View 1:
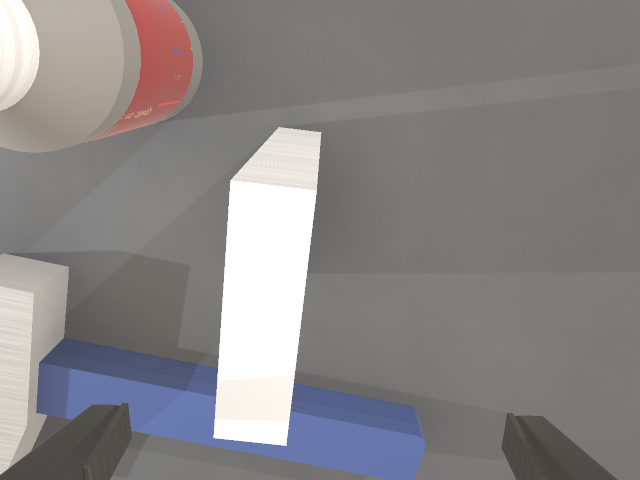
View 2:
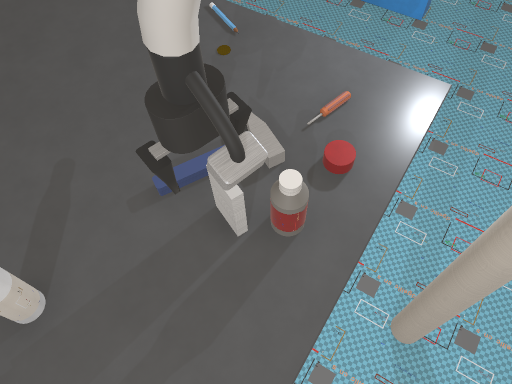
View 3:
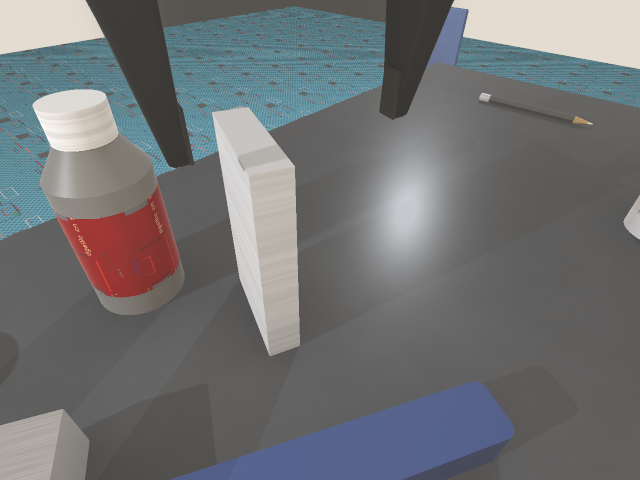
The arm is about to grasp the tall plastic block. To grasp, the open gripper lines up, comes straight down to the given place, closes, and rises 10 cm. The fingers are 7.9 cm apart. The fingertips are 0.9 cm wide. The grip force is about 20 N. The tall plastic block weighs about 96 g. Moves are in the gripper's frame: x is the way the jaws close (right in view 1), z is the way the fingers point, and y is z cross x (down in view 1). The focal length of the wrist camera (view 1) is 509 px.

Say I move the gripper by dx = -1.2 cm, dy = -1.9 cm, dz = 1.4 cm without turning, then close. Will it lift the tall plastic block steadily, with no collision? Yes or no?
Yes

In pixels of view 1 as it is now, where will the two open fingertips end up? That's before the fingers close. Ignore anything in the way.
[93, 308] and [442, 317]
